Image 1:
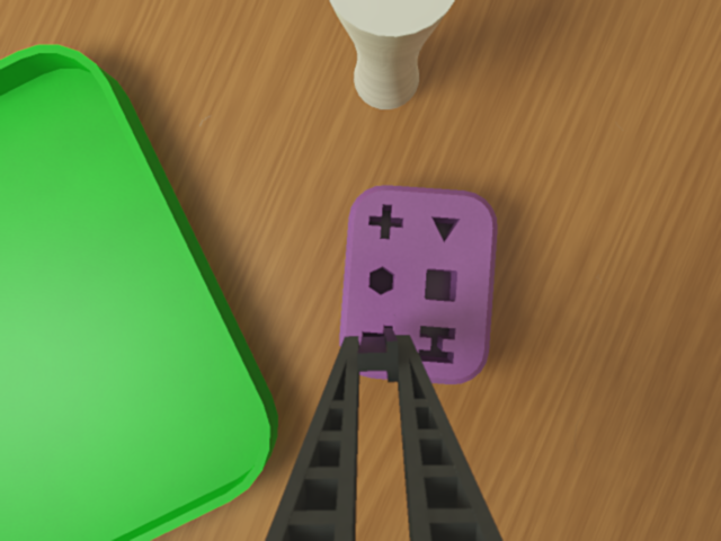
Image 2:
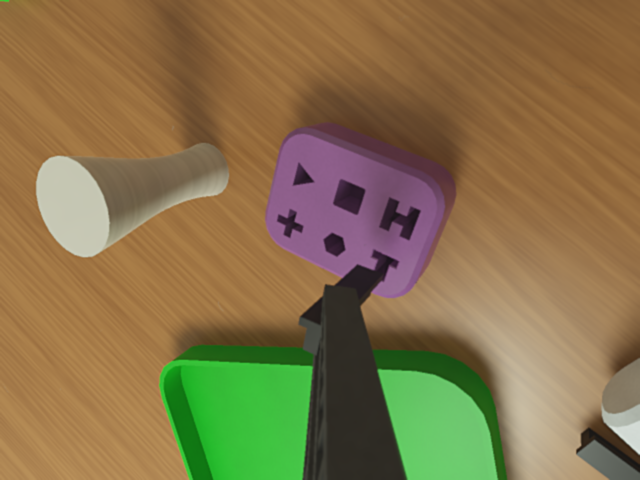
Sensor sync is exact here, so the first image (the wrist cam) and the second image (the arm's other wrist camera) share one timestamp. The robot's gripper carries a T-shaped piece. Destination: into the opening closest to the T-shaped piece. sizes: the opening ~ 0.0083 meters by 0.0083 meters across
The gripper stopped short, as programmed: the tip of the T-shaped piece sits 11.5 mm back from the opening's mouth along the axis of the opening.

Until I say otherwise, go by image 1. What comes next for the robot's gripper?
Roll the T-shaped piece 6 deg clockwise, as seen from its tail end. Then push it straight in.
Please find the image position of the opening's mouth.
(377, 340)
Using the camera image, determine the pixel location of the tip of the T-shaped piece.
(377, 343)
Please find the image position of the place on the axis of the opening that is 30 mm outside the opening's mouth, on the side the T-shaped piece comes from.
(377, 353)
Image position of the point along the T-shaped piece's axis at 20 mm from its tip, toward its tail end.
(377, 353)
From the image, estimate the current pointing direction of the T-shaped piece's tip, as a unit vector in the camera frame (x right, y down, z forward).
[0.03, 0.03, 1.00]
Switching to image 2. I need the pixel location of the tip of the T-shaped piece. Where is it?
(367, 281)
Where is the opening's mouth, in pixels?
(381, 267)
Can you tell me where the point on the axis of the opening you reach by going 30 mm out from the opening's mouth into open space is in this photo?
(341, 309)
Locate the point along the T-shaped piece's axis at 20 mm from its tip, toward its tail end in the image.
(338, 311)
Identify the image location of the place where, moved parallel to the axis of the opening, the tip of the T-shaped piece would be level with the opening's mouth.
(381, 266)
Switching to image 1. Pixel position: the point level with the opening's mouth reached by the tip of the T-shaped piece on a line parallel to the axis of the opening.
(377, 339)
